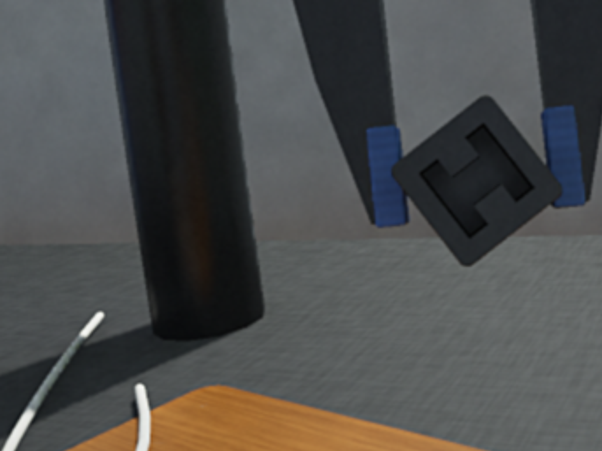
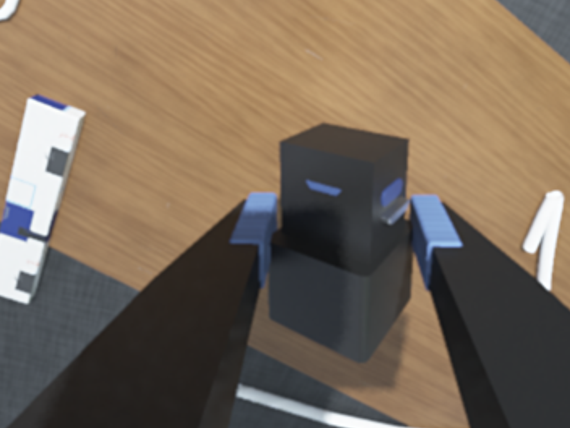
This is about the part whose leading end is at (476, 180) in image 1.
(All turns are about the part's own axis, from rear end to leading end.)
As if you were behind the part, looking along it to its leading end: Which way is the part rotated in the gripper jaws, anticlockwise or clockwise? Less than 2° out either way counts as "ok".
Clockwise
